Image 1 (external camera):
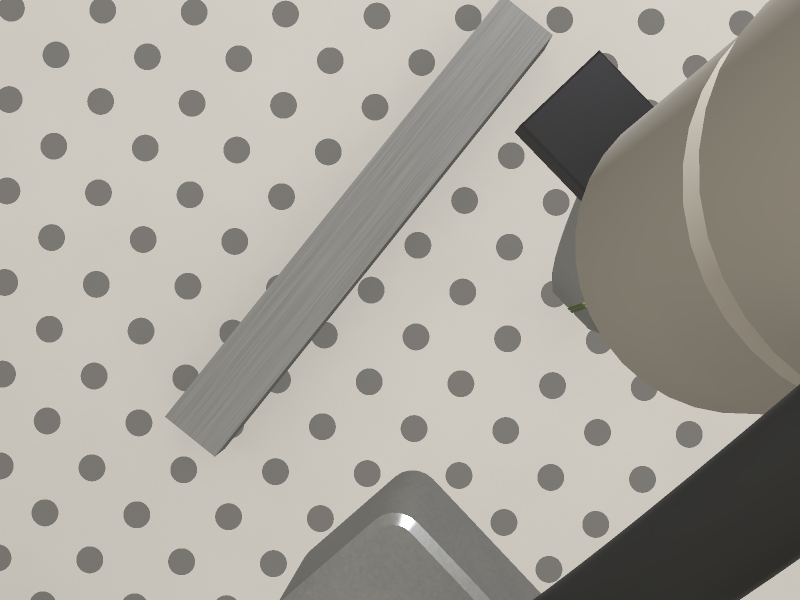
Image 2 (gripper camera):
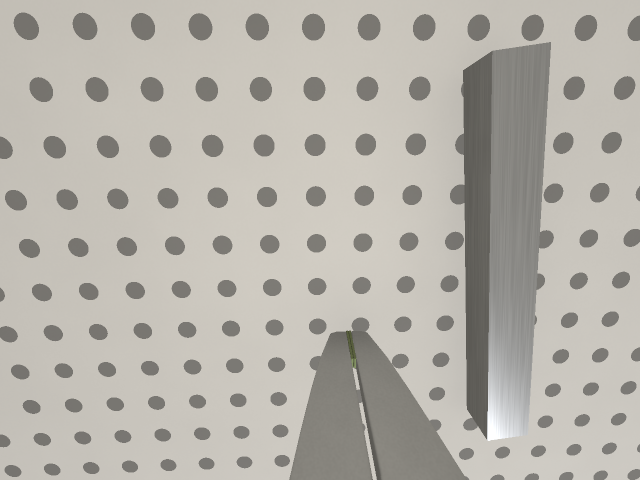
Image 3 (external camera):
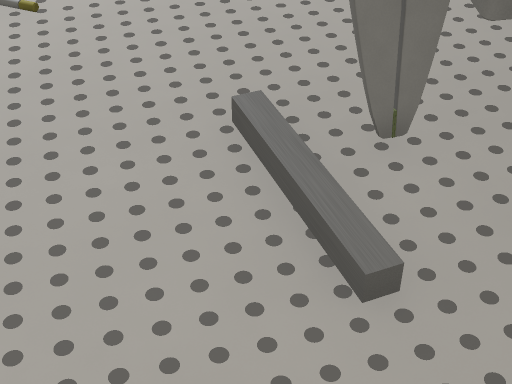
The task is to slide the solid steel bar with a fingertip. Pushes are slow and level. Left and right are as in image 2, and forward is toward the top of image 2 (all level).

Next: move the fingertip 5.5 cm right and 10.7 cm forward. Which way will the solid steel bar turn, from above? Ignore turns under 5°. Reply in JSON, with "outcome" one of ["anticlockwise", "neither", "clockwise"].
{"outcome": "clockwise"}
